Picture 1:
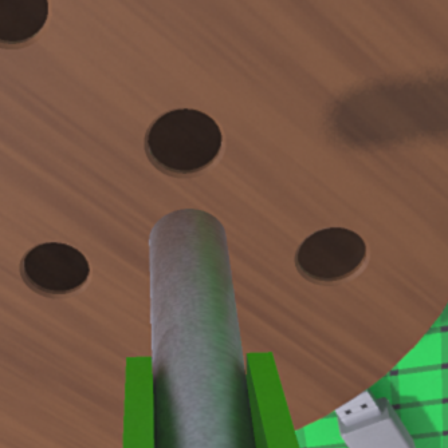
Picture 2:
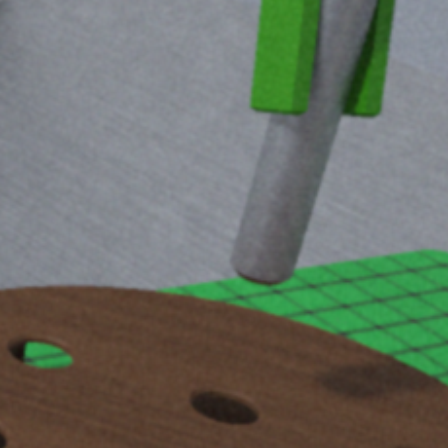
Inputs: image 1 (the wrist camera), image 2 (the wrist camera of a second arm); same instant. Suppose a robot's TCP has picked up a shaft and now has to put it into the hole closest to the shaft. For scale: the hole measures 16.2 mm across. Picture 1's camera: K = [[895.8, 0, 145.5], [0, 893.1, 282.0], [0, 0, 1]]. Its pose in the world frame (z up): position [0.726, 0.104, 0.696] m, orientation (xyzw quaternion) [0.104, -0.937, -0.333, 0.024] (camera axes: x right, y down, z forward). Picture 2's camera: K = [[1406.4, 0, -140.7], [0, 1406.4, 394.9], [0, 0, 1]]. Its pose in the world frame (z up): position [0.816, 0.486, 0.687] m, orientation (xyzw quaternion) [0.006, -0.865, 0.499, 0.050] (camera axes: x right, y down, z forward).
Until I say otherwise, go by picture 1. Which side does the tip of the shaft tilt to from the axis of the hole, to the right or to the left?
Left
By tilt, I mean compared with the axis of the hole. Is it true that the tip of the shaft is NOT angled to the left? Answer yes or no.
no
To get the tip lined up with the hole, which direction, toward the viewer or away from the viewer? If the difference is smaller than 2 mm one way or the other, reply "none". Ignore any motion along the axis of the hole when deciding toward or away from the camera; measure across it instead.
none
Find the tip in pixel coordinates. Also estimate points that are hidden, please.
(187, 234)
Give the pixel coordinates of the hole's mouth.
(185, 143)
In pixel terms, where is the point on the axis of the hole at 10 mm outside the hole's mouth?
(185, 168)
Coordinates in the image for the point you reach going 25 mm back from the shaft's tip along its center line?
(194, 322)
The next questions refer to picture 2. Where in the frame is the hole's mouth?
(226, 405)
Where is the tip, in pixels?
(258, 275)
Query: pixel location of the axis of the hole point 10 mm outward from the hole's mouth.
(235, 369)
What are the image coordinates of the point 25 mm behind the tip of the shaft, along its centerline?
(289, 172)
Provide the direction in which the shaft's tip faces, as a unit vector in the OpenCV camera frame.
[-0.13, 0.86, 0.49]
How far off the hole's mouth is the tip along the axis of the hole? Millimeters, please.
34 mm
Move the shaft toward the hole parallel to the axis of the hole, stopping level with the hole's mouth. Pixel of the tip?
(225, 404)
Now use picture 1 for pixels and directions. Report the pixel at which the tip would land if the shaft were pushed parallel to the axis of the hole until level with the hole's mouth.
(185, 142)
